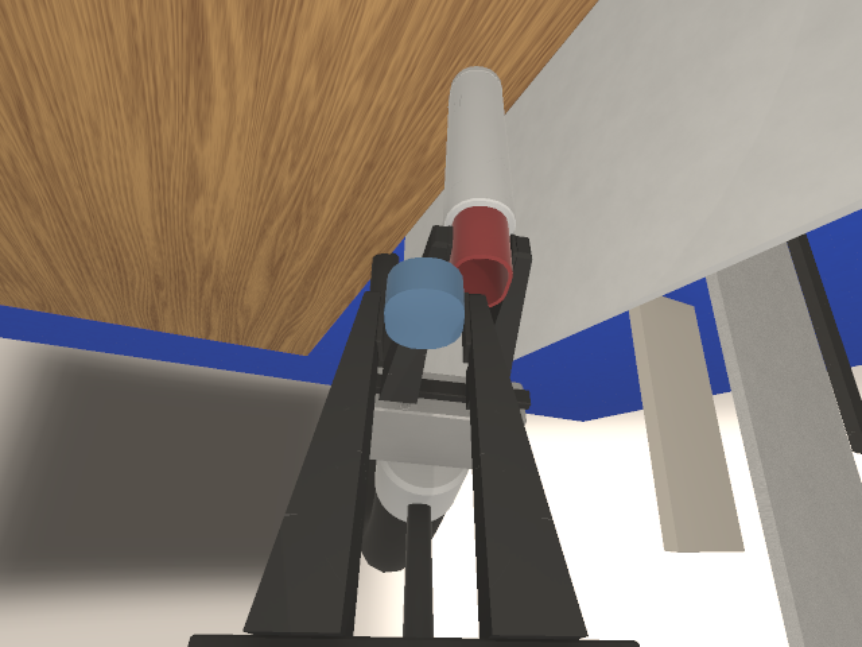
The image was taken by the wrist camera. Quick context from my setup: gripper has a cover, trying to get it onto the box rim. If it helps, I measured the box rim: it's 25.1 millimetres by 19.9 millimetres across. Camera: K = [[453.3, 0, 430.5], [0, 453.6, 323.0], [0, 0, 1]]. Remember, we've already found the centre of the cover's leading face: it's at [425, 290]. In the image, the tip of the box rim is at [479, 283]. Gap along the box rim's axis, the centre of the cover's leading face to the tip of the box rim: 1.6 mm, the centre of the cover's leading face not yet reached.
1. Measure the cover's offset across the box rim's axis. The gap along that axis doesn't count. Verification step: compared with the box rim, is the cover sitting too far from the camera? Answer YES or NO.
YES
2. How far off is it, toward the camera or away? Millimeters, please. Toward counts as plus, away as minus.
-2 mm
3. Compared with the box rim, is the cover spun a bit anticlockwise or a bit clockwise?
anticlockwise
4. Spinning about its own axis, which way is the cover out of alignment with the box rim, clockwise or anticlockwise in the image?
It's out anticlockwise.
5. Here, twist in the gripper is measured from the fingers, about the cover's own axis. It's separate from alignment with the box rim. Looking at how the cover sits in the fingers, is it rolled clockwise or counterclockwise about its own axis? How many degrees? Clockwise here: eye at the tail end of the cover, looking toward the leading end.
0°
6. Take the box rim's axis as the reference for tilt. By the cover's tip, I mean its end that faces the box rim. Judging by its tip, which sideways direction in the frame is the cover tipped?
Left
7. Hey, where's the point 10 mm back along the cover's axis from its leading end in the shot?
[424, 313]
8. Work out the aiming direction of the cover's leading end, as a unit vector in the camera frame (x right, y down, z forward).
[0.01, -0.78, 0.62]
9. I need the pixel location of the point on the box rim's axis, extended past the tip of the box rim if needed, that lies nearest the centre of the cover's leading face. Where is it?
[479, 287]
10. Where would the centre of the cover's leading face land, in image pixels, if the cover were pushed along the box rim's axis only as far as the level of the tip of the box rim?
[425, 286]
